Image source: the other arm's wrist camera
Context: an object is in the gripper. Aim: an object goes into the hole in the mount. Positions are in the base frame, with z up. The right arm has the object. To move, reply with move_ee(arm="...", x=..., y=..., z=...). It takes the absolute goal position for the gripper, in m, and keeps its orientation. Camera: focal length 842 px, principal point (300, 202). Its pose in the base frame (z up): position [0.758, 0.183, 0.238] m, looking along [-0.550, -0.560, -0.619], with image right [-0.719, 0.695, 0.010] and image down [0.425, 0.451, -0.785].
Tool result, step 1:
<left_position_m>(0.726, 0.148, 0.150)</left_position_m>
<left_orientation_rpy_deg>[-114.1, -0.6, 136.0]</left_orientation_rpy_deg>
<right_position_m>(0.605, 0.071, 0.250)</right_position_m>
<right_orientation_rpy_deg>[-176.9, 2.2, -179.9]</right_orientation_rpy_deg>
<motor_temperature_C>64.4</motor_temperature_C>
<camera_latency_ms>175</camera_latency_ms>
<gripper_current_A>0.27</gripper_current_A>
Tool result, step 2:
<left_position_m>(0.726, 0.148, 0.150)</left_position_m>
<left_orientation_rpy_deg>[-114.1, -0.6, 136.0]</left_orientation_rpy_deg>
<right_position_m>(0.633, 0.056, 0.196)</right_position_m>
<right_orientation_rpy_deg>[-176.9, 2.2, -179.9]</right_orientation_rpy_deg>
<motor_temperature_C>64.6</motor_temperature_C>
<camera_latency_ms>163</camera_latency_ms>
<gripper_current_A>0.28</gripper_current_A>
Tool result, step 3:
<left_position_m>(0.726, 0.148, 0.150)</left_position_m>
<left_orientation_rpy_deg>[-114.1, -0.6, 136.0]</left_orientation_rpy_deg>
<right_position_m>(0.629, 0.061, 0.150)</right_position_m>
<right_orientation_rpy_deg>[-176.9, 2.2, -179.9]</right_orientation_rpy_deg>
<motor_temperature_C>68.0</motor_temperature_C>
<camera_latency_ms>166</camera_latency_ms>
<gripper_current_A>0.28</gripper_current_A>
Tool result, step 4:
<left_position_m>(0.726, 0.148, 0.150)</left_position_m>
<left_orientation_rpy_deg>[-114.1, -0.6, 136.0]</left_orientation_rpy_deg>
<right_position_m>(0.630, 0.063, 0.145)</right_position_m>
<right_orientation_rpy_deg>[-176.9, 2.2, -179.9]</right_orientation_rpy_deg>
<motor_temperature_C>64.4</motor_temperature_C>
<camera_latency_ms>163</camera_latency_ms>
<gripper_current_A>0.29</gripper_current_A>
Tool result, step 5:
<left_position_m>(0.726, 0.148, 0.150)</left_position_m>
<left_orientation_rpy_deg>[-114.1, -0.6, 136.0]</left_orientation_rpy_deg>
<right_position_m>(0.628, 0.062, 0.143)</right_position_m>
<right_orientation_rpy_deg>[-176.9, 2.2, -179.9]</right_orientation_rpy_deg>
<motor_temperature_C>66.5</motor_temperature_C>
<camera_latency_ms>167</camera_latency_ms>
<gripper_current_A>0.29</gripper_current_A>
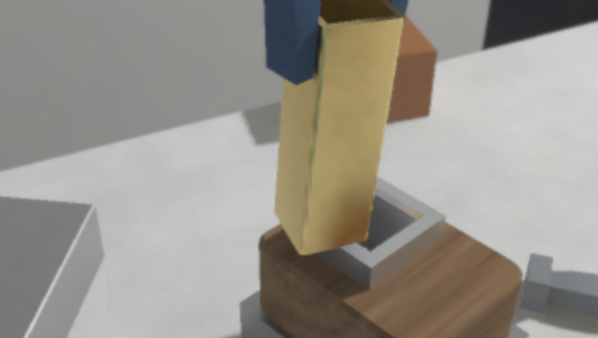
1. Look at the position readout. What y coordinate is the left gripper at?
0.148
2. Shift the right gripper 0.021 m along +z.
move_ee(arm="right", x=0.628, y=0.062, z=0.164)
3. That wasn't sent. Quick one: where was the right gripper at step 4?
(0.630, 0.063, 0.145)
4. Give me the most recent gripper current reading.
0.29 A
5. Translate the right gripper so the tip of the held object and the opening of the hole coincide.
move_ee(arm="right", x=0.609, y=0.063, z=0.136)
